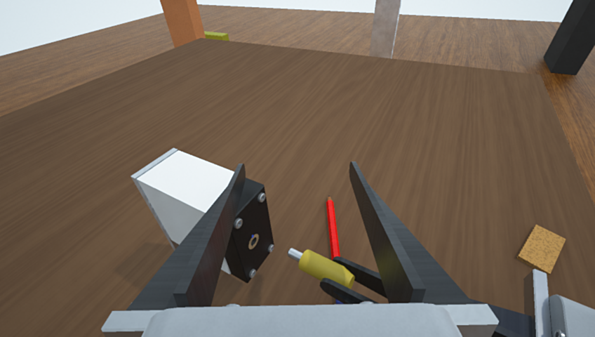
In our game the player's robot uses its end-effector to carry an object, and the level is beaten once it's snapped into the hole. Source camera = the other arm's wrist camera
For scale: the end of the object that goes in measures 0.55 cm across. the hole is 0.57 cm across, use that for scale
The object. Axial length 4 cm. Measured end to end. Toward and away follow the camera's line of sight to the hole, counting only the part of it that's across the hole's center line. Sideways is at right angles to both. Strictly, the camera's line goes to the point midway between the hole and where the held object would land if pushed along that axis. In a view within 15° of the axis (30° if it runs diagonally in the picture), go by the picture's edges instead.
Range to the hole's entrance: 18.3 cm
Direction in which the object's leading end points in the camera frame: [-0.81, -0.24, 0.53]
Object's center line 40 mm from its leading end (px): (350, 282)
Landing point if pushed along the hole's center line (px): (255, 235)
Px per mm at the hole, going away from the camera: 0.7
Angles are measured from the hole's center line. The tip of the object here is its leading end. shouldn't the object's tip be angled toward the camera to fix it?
yes
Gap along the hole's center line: 25.4 mm
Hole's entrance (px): (253, 241)
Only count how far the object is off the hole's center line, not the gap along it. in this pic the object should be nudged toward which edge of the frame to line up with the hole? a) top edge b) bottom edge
b
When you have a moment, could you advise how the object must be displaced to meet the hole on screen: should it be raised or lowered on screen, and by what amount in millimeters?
Lowered, 3.9 mm
